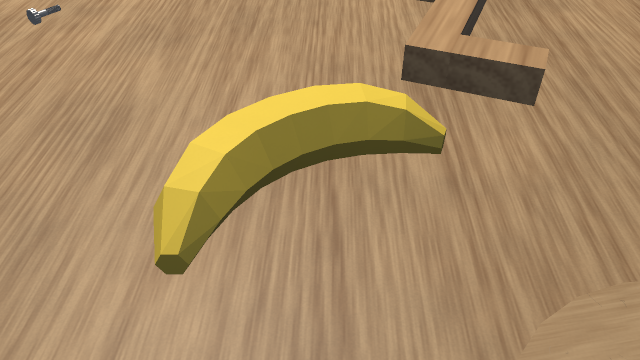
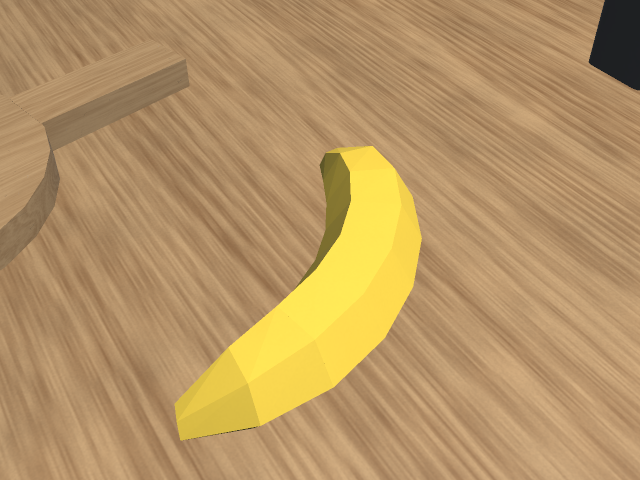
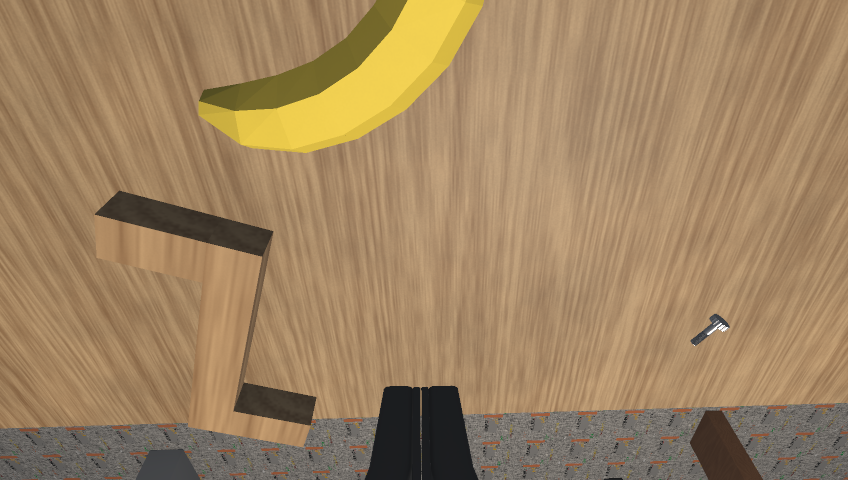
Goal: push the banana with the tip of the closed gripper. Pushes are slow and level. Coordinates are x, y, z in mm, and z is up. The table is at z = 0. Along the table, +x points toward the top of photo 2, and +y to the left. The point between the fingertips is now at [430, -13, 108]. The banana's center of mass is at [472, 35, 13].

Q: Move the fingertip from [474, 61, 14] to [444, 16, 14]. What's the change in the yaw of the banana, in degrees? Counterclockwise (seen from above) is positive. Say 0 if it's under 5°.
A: 38
